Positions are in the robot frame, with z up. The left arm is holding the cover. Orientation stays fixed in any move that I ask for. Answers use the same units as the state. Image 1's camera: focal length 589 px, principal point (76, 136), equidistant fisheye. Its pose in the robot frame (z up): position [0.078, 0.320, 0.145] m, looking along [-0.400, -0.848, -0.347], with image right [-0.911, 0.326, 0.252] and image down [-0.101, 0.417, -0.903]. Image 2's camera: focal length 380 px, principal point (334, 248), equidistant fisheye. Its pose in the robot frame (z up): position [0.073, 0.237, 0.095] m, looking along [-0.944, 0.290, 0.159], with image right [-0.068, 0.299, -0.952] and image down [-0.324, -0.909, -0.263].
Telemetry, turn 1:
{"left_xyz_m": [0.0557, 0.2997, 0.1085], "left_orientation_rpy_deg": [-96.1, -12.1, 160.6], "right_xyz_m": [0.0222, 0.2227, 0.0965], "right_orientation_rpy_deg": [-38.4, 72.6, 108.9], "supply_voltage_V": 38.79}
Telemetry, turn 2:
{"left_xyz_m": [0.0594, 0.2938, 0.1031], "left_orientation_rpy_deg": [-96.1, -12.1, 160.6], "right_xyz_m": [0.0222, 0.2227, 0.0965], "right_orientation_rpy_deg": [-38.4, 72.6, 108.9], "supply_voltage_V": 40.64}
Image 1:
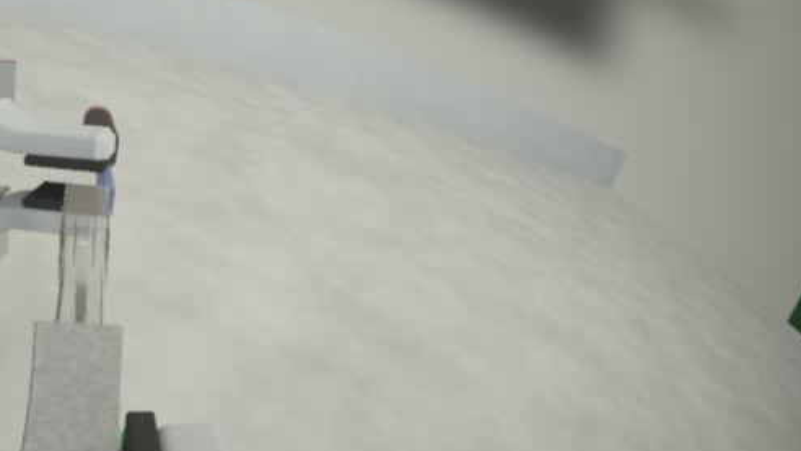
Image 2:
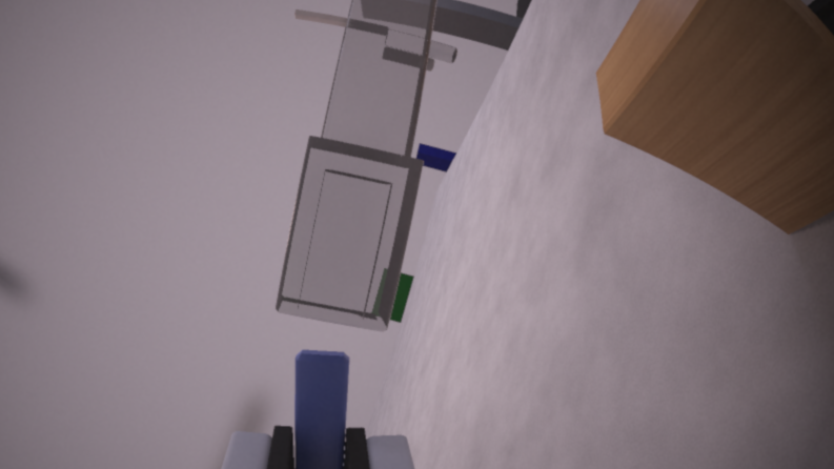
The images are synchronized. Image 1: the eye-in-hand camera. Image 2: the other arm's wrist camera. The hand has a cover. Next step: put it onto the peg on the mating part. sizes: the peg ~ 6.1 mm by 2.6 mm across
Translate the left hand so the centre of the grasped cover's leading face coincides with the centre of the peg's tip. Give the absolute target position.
[0.0539, 0.2900, 0.1033]
